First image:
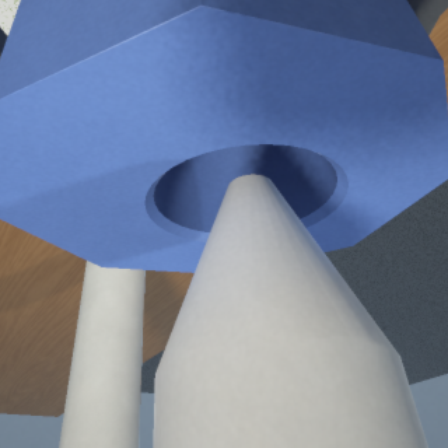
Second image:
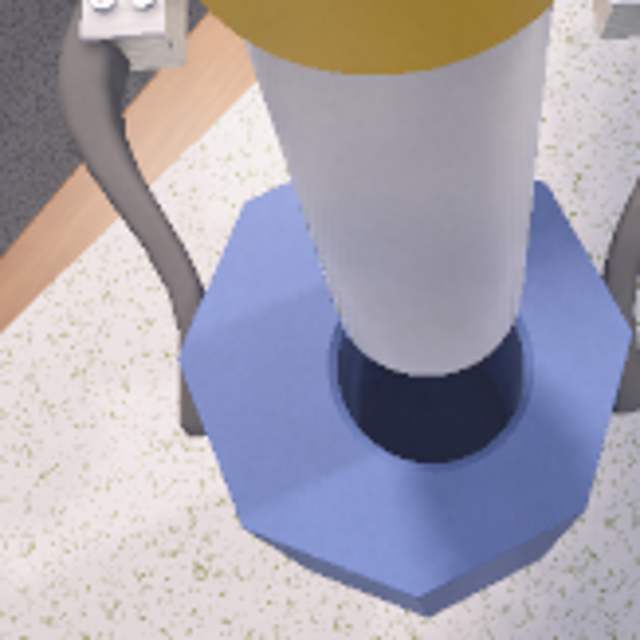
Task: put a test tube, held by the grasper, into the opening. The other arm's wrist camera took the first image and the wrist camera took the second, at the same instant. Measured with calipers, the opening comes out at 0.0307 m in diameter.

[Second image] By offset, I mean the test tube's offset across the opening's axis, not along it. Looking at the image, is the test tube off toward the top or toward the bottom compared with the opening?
It's off toward the top of the image.
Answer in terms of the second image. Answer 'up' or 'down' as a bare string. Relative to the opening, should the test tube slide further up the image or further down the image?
down
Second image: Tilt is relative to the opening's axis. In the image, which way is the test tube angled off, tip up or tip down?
Tip down
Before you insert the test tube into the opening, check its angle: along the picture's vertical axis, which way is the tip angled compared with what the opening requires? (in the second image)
Down
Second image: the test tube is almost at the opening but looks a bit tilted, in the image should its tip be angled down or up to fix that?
its tip should be angled up.
